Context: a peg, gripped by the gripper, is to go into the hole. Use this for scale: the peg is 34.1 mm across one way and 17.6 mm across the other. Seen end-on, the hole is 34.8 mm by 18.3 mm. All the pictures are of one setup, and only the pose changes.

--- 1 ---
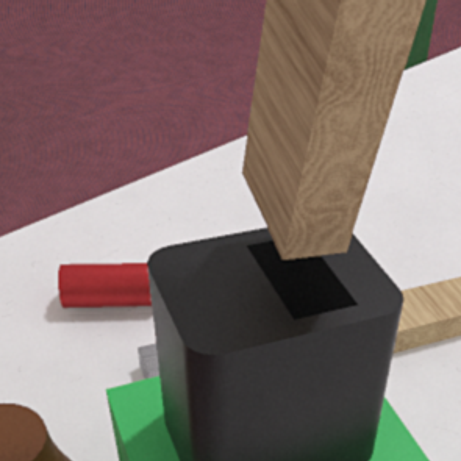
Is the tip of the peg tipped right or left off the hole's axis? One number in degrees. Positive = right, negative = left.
-7

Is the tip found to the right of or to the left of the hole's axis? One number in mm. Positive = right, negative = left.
-3

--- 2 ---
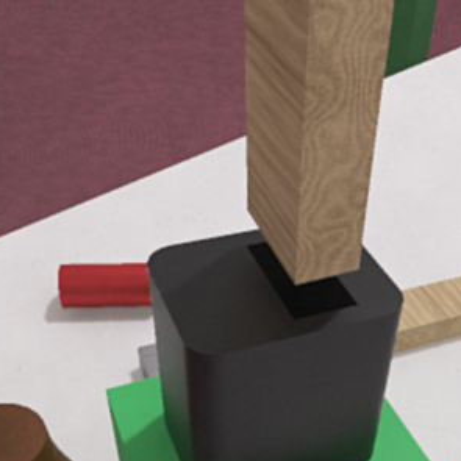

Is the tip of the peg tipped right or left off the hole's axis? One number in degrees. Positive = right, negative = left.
1

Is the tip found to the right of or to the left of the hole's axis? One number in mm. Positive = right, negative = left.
0

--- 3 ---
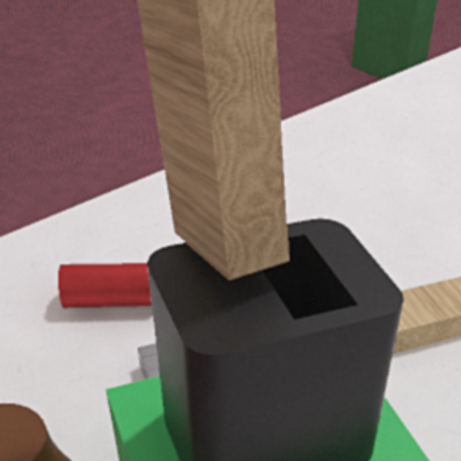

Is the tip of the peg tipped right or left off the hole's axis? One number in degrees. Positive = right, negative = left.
6

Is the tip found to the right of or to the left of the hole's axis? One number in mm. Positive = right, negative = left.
-19

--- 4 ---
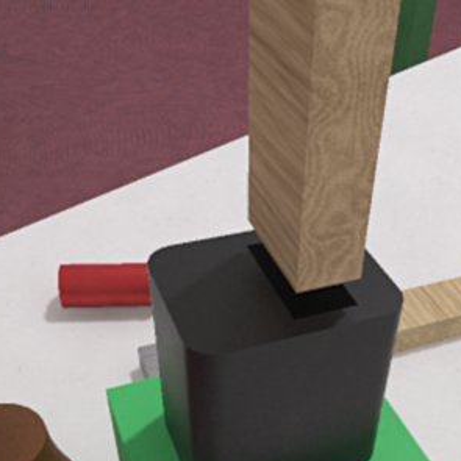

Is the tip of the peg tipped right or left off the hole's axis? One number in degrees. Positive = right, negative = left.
0

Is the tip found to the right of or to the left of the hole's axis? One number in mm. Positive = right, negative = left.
0

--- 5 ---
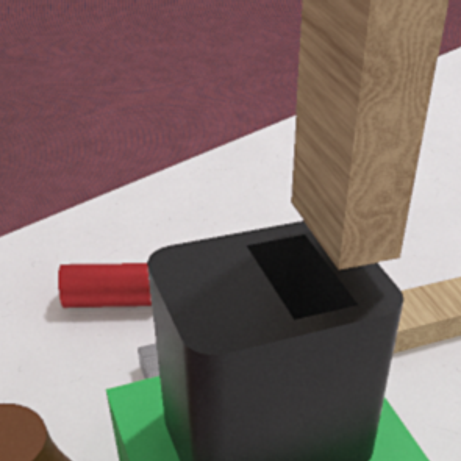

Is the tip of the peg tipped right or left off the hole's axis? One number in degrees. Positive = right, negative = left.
0

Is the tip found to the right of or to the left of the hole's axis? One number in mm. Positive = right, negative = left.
11
